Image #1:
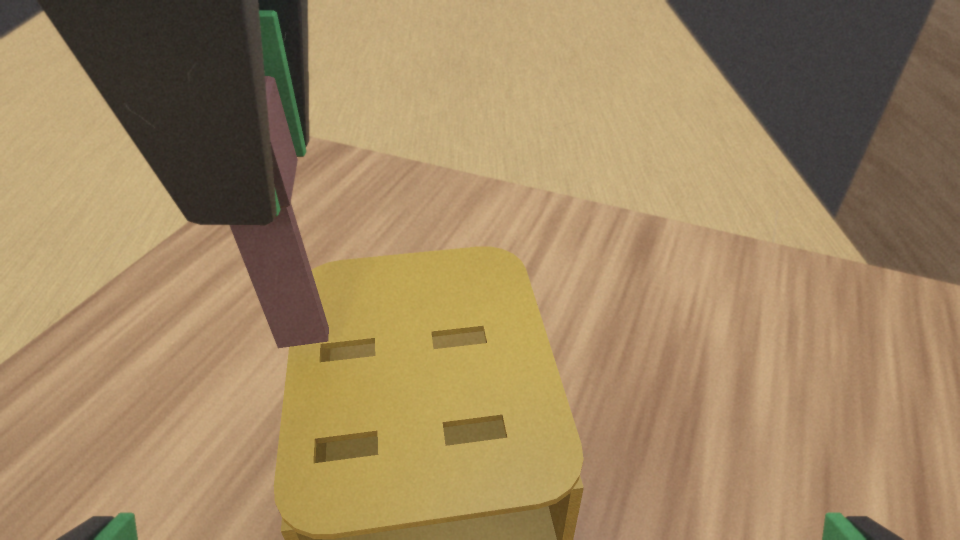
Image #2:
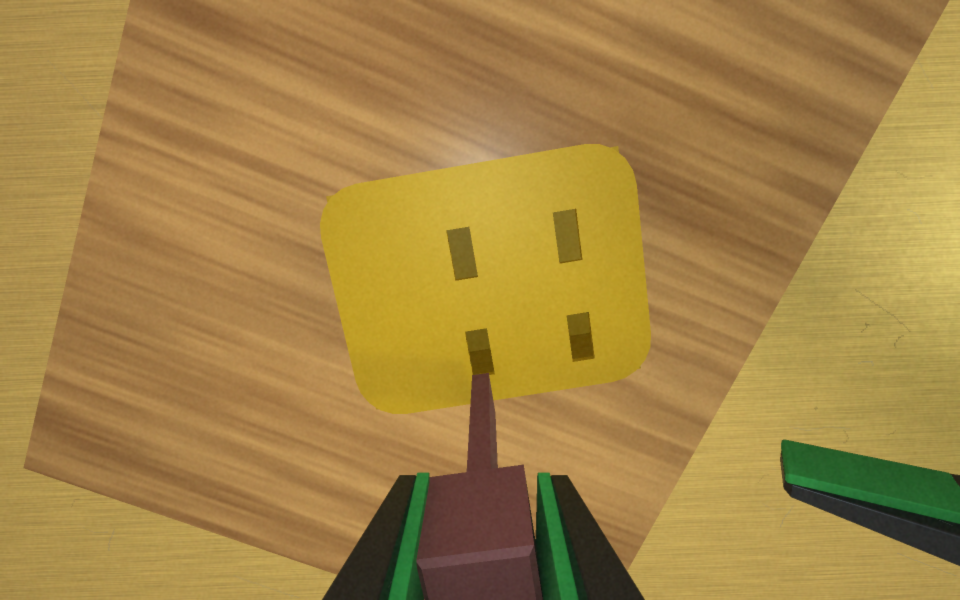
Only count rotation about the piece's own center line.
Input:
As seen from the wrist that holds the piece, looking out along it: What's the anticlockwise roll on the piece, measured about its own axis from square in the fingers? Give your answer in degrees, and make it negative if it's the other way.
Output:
+9
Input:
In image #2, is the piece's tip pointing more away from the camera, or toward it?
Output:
Away
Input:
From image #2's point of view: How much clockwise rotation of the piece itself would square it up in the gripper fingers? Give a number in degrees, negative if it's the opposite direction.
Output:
+9
